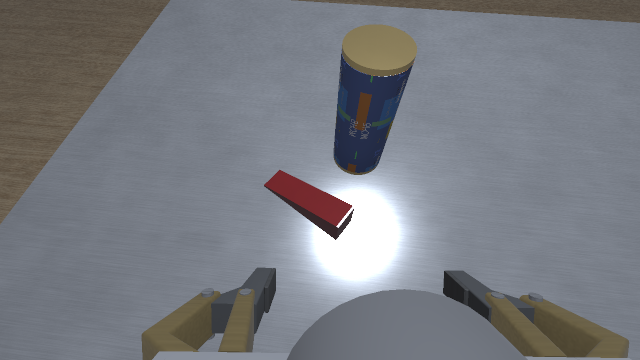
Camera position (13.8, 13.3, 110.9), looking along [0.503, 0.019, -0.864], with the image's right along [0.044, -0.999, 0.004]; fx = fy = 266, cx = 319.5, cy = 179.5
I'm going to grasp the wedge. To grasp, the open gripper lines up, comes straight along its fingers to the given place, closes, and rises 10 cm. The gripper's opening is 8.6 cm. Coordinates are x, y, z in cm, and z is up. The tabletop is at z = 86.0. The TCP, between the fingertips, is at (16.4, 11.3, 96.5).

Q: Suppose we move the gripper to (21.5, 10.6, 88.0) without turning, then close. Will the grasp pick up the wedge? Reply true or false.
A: false

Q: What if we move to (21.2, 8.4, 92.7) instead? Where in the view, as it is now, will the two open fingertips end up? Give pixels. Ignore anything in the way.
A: (331, 220) and (450, 222)

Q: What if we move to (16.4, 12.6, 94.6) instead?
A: (259, 284) and (408, 286)

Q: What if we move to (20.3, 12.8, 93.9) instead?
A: (267, 223) and (395, 225)

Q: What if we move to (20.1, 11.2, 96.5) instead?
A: (286, 213) and (433, 214)
